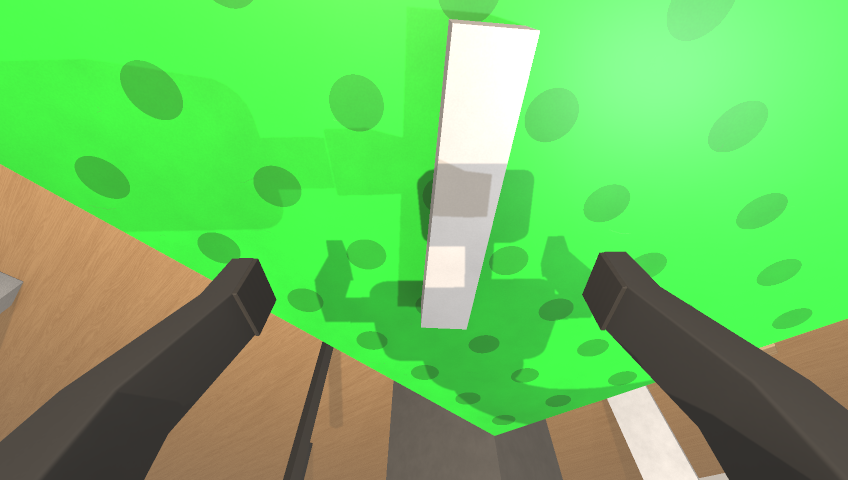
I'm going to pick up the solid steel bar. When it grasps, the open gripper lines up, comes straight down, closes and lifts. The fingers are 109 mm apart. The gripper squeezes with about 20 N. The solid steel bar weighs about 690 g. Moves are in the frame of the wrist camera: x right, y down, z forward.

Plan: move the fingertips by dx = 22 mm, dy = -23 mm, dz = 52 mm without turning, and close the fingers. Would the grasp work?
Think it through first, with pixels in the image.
Open fingertips: (361, 221) and (579, 217)
Their height above the table: 11 mm
Way in: clear.
The fingers overlap it by 8 mm from their tips.
Width at the pads: 29 mm
Once gripped, the pads press on it head-on.
Weight: about 690 g
Center of mass: (460, 214), 3 mm horizontally from the middle of where it's gripped
The pads can hold that.
Answer: Yes

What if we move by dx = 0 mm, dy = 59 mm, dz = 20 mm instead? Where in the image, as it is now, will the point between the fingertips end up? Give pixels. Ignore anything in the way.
(427, 417)

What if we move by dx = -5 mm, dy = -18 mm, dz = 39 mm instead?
(415, 227)
